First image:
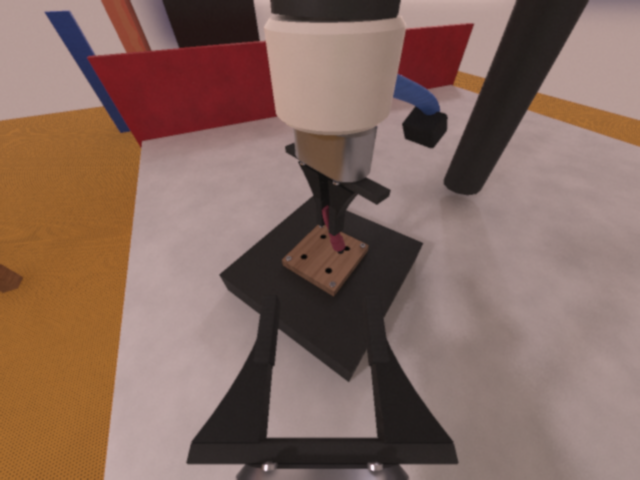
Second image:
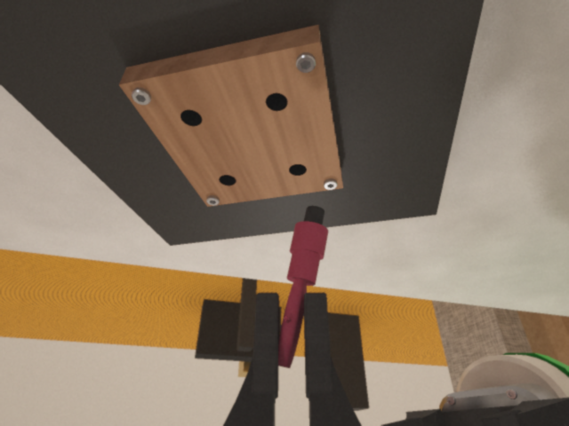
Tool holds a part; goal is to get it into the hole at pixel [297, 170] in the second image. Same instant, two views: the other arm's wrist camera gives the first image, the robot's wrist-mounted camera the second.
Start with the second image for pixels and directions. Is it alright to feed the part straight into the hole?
Not yet. Swing the part's rear end 13° right and 10° closer to the camera, pivoting on its tip. Move the part 6.8 mm left and 10.0 mm farther from the camera. Then slide it straight in.
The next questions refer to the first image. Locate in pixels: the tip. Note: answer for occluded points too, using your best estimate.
(340, 251)
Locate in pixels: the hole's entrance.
(328, 270)
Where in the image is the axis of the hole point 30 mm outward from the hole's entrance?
(328, 252)
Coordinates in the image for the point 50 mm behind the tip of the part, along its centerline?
(327, 213)
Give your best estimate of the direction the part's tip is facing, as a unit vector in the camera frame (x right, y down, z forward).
[0.29, 0.68, 0.67]
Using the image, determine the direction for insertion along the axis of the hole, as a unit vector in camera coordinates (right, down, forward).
[0.01, 0.68, 0.73]
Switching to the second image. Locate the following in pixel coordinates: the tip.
(315, 209)
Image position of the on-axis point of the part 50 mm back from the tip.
(287, 348)
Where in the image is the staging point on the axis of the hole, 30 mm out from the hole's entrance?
(298, 226)
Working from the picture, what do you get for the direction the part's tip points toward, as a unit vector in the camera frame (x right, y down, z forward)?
[0.21, -0.89, 0.40]
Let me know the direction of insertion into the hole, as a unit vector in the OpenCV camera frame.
[0.00, -0.82, 0.57]
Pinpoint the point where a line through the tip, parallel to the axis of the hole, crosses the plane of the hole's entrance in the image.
(312, 153)
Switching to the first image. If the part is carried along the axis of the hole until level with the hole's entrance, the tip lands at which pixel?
(339, 268)
